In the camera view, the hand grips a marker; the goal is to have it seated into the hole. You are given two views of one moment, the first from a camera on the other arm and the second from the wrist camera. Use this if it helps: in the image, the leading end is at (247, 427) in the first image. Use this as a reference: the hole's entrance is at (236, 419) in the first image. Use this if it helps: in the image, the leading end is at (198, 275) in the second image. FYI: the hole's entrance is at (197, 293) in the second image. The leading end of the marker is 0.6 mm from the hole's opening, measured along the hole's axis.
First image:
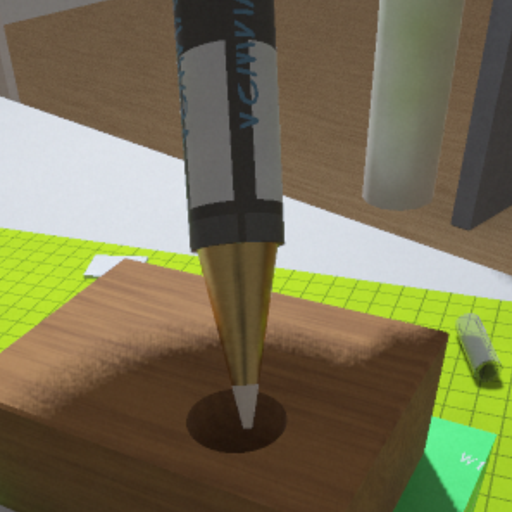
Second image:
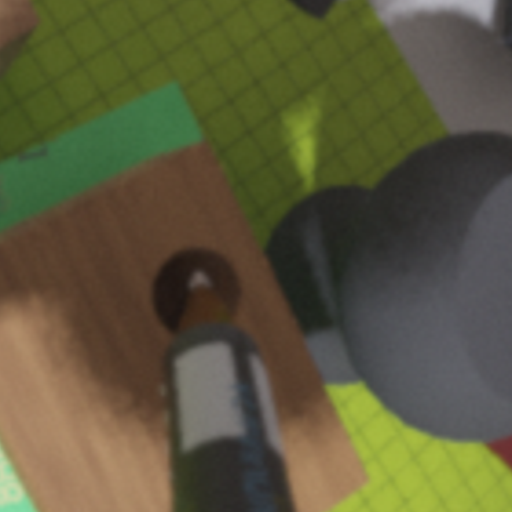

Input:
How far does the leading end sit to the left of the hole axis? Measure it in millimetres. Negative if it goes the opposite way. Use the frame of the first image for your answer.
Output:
-2.0
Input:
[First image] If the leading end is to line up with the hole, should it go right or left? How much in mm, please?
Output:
2.0 mm left
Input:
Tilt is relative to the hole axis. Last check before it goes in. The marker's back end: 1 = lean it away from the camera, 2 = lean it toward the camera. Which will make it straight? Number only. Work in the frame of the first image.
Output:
2
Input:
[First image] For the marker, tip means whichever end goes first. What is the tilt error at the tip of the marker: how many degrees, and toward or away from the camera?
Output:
32.1° toward the camera
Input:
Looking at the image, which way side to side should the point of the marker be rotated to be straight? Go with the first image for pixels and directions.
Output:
Left
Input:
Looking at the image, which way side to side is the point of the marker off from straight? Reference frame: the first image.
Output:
Right
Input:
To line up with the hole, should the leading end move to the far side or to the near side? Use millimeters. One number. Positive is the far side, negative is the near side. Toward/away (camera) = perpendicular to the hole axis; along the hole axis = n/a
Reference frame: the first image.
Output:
3.0
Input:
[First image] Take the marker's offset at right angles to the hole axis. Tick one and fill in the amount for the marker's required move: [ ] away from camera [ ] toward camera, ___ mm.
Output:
Away from camera, 3.0 mm
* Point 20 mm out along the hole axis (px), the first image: (233, 321)
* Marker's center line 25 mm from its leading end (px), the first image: (239, 279)
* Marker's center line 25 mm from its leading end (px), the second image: (209, 346)
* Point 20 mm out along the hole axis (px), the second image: (241, 297)
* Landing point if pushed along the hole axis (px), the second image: (197, 275)
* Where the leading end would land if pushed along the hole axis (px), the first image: (247, 430)
